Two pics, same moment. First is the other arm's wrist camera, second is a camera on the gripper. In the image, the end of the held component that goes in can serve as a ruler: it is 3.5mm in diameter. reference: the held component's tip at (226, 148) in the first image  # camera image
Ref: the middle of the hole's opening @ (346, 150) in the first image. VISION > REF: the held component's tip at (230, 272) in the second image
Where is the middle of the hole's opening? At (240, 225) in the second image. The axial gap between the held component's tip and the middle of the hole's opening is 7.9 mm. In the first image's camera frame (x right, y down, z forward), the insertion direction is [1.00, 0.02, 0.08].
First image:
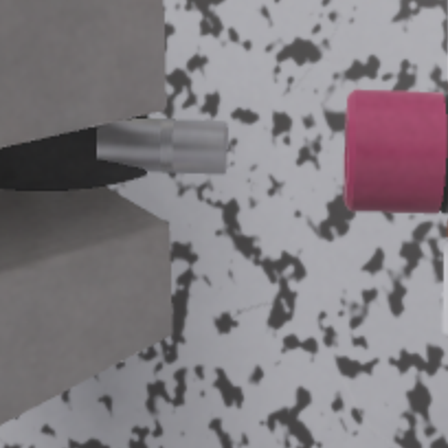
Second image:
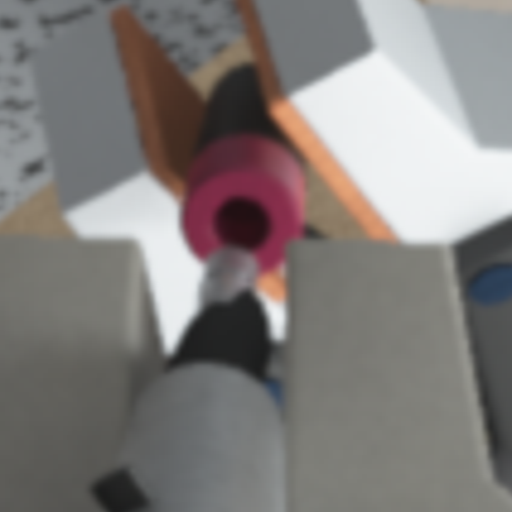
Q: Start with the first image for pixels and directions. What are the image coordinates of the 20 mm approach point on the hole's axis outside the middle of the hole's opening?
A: (40, 140)
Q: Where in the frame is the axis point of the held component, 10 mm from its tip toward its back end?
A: (72, 141)
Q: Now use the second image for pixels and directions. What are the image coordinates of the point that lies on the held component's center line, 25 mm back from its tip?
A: (200, 475)
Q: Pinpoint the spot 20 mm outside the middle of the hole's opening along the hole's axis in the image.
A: (218, 359)
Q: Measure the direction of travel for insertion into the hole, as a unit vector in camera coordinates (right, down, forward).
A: [-0.01, -0.46, 0.89]
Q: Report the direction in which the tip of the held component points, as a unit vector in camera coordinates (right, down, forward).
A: [-0.02, -0.46, 0.89]
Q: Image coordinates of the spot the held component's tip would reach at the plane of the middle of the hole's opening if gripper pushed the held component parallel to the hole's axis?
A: (238, 224)
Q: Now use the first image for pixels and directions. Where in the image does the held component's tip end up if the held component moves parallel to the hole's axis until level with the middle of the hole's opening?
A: (346, 152)
